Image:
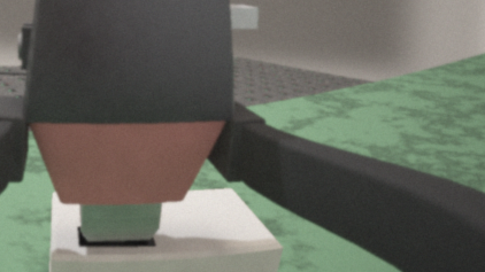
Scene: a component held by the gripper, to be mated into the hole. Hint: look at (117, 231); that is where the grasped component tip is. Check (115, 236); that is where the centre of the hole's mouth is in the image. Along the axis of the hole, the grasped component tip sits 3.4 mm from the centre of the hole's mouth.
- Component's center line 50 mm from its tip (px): (127, 79)
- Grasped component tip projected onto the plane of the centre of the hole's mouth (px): (116, 240)
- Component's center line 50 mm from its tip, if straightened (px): (130, 78)
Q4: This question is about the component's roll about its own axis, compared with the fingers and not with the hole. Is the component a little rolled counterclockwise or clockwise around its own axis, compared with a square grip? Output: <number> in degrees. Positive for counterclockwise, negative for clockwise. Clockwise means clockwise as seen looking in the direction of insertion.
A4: 0
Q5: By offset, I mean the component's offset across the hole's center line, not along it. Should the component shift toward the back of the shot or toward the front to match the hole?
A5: Toward the back
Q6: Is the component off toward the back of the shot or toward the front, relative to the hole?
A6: Toward the front
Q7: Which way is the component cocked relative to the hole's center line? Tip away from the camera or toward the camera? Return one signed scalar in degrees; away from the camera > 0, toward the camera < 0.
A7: 2
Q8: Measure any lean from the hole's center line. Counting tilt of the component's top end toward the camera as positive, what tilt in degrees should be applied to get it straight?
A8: -2°
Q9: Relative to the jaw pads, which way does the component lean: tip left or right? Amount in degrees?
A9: Right, 1°
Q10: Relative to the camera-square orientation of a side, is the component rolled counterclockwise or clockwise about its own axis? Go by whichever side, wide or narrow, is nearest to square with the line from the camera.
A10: Counterclockwise
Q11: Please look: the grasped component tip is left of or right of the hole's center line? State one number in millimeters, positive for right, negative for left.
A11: 0.4
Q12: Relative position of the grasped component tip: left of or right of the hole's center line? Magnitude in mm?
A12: Right, 0.4 mm
